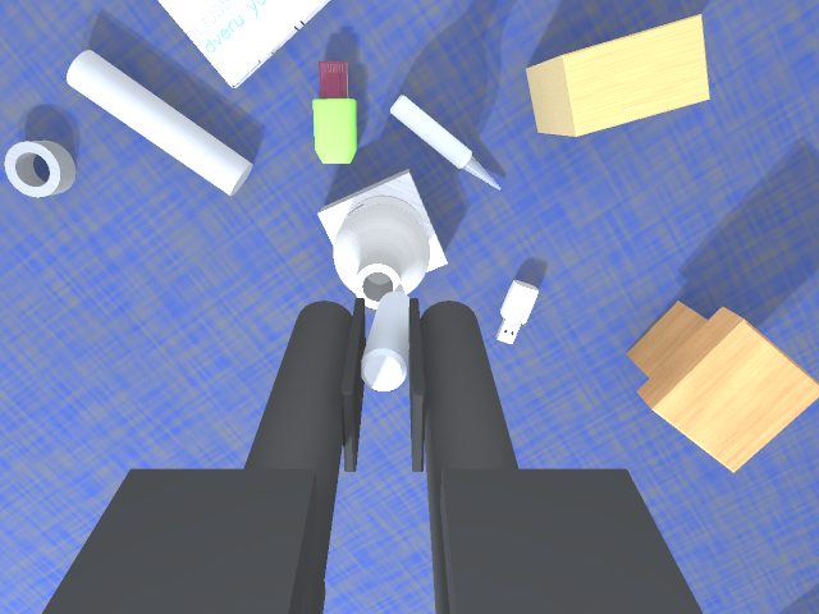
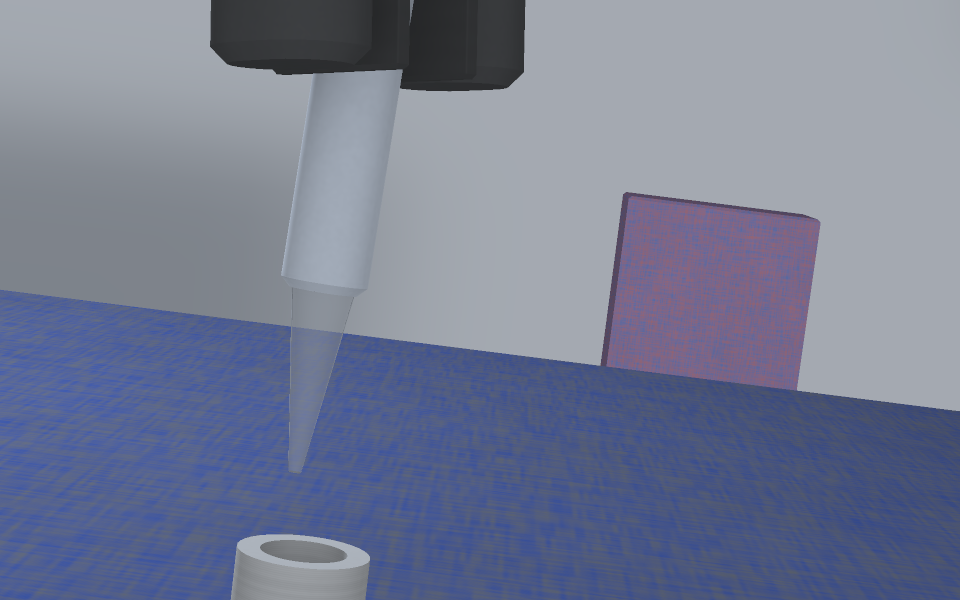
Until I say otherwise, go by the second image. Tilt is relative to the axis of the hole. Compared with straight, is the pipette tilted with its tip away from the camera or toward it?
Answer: It's tilted with its tip toward the camera.
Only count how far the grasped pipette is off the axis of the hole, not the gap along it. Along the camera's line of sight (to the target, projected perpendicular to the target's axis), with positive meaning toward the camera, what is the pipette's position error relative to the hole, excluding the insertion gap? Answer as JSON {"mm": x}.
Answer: {"mm": 7.6}
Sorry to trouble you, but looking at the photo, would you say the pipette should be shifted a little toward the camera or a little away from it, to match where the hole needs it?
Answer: away
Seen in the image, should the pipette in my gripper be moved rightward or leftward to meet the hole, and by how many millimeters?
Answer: Rightward, 2.0 mm
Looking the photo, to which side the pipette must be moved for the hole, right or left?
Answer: Right
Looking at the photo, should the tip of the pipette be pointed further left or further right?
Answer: It should be pointed further right.
